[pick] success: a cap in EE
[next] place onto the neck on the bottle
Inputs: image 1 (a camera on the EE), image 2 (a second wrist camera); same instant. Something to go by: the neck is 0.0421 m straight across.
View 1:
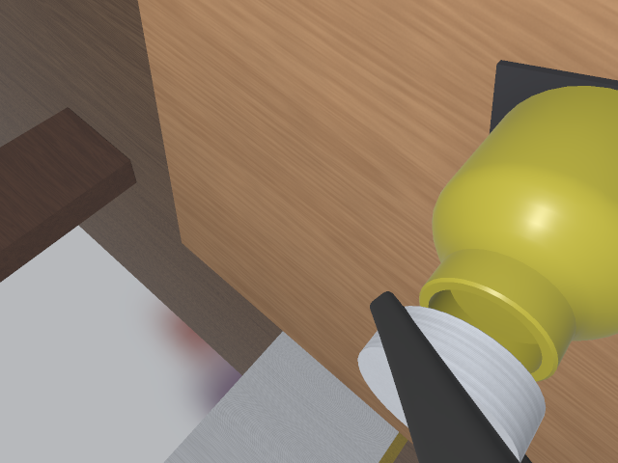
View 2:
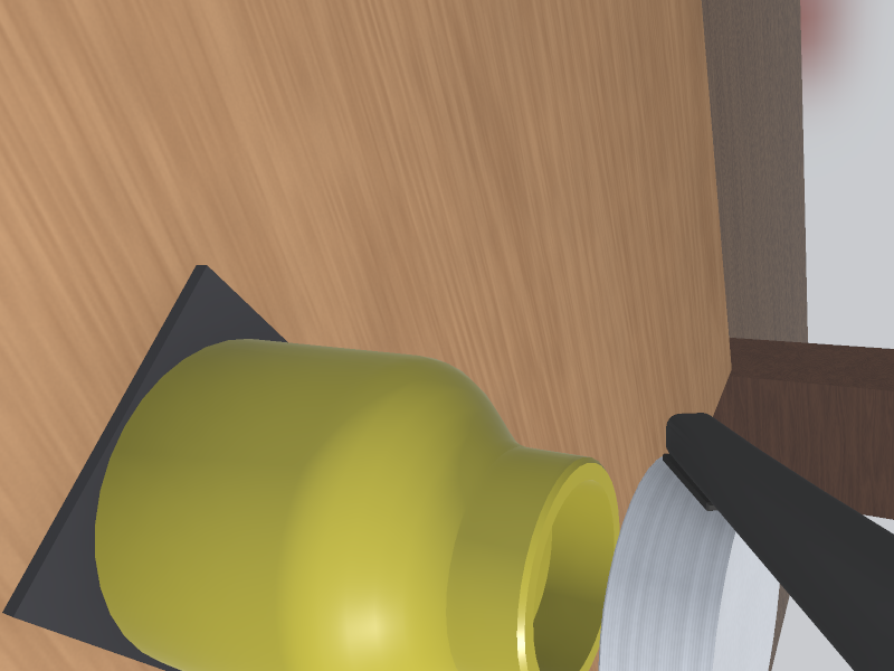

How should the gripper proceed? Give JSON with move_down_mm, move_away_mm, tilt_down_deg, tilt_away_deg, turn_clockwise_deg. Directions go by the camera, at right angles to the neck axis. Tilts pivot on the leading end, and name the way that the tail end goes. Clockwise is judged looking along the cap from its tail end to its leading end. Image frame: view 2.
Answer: {"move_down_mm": 0.1, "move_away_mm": -0.2, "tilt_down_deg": 0, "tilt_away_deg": 0, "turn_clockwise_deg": 0}
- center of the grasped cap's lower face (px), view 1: (458, 366)
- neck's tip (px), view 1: (481, 333)
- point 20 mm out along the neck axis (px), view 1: (446, 386)
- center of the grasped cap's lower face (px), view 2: (652, 598)
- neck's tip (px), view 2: (577, 581)
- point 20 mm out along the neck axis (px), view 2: (696, 609)
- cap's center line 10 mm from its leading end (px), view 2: (715, 613)
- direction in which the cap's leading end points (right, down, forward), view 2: [-0.85, -0.08, 0.52]
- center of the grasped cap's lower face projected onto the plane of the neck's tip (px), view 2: (578, 580)
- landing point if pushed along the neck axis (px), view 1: (480, 333)
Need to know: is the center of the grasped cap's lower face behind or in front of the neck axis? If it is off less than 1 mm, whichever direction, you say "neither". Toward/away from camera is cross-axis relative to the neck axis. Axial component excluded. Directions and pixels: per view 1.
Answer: neither
